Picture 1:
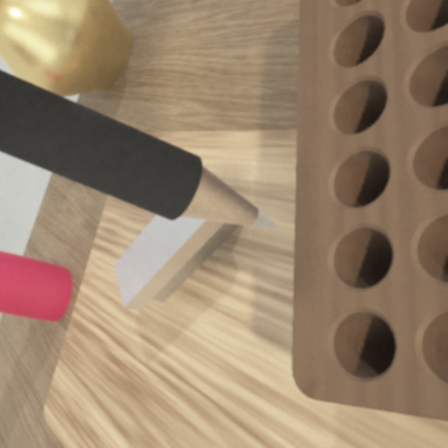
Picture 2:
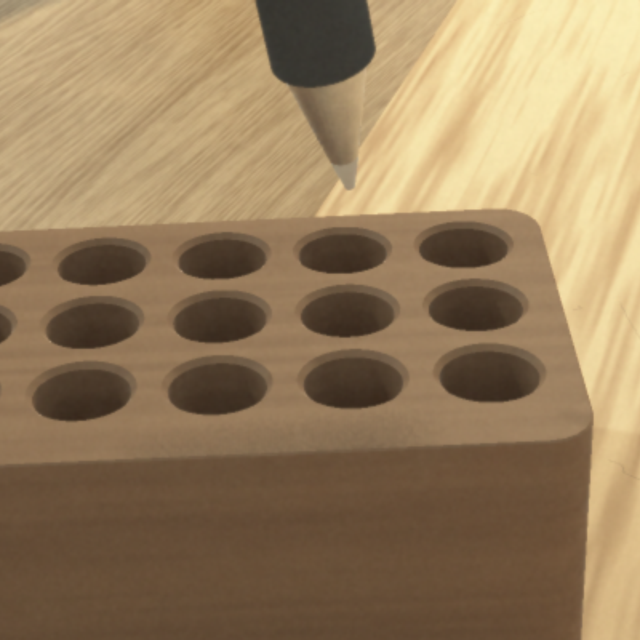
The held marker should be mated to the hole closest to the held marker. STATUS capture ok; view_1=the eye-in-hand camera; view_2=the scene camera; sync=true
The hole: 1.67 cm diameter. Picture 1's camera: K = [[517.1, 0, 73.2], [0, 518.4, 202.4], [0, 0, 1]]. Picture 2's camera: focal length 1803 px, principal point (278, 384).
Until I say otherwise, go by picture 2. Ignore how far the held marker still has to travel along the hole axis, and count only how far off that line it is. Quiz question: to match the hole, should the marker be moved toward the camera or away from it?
Toward it
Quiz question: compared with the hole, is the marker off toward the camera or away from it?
Away from it
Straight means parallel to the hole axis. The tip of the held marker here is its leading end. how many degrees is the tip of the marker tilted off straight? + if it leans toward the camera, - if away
-11°
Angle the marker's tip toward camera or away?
toward
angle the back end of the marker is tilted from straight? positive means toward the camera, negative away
+11°
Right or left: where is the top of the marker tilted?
left
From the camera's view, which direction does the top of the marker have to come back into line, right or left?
Right
